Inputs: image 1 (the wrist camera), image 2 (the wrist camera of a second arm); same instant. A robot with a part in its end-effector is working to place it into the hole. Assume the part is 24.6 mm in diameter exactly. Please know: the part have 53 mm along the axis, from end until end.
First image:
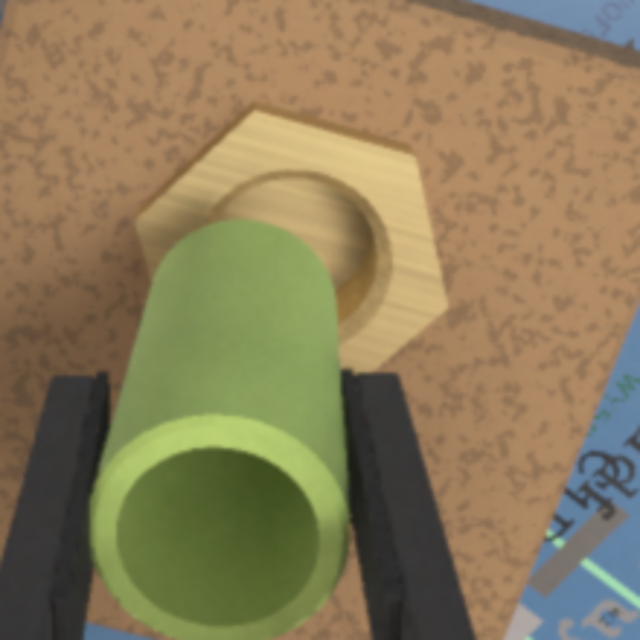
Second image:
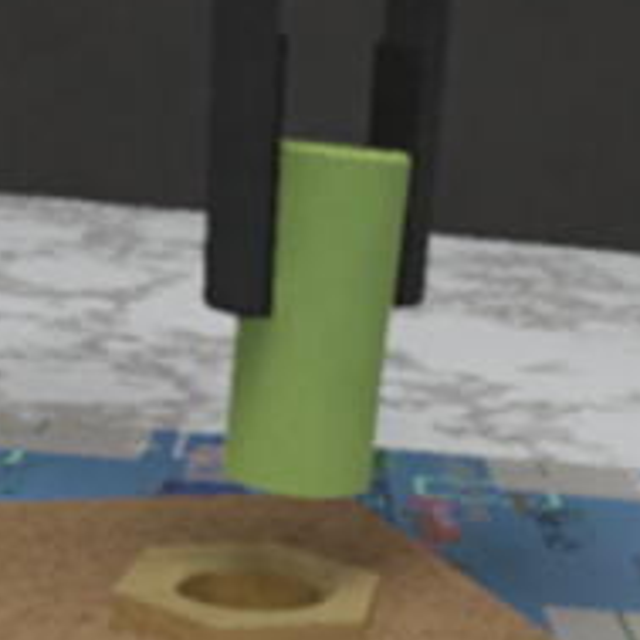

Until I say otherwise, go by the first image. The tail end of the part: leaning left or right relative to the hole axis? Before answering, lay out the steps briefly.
Leading end at [242, 307]
50 mm back along its center line: [219, 520]
If it were straight, that would be at [241, 521]
The difference has a component of 21.4 px left
At about 10.55 px/mm, that's 21.4 / 10.55 = 2.0 mm
Its tail end leans asin(2.0 / 50) = 2° that way, so its leading end points right
=> Left
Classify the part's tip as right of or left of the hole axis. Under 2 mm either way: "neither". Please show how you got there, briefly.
Leading end at [242, 307], hole at [292, 264]
Gap along the axis ≈ 17.6 mm
Pushed straight in, it lands at [242, 258]
Its miss has a component of 49.6 px left
Scale that way ≈ 6.9 px/mm
Offset = 49.6 / 6.9 = 7.2 mm
=> Left
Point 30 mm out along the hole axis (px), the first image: [301, 356]
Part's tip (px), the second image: [295, 477]
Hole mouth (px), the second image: [250, 582]
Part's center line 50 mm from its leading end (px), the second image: [330, 166]
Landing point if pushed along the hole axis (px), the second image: [288, 577]
